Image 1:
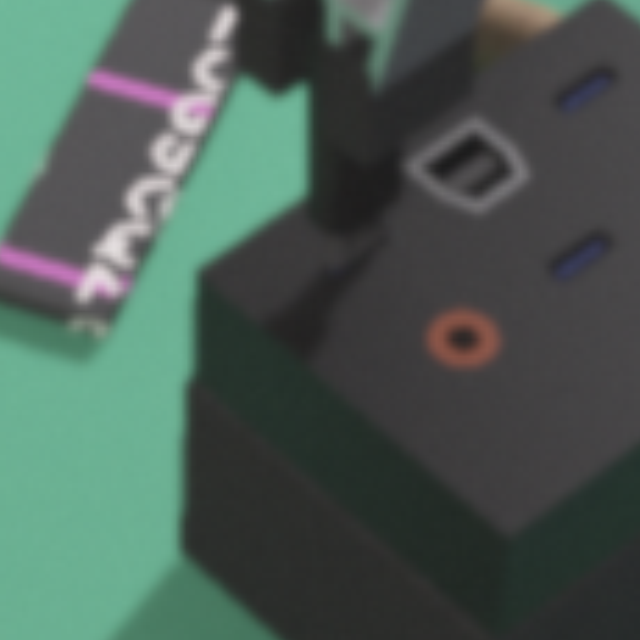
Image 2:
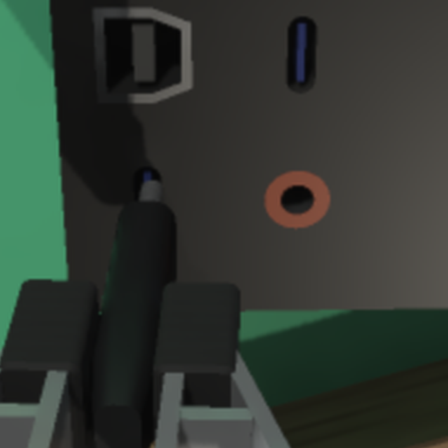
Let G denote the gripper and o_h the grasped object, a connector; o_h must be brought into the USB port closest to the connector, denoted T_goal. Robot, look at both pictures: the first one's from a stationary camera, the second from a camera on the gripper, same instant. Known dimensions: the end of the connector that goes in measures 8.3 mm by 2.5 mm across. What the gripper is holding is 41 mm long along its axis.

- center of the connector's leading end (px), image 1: (354, 249)
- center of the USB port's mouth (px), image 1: (355, 249)
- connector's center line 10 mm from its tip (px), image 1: (355, 185)
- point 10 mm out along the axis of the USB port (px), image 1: (359, 189)
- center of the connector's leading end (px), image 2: (153, 211)
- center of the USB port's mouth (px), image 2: (148, 201)
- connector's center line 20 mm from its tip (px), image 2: (138, 309)
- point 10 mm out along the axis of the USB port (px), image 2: (146, 246)
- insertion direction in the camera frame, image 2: [-0.06, -0.52, 0.85]
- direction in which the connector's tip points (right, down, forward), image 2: [0.00, -0.52, 0.85]
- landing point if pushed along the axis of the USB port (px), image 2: (153, 206)
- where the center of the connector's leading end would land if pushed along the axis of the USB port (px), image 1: (354, 256)
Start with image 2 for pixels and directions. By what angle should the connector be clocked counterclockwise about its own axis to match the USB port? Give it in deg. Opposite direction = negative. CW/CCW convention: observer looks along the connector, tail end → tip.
0.1
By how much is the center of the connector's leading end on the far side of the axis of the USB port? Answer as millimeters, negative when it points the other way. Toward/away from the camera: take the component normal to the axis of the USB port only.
0.7
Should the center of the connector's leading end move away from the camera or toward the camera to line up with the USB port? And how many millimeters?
0.7 mm toward
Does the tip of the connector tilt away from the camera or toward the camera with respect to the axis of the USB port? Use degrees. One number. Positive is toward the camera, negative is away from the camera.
0.3
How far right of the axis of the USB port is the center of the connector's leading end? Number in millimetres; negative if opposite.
0.6
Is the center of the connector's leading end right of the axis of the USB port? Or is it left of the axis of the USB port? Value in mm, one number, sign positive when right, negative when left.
0.6
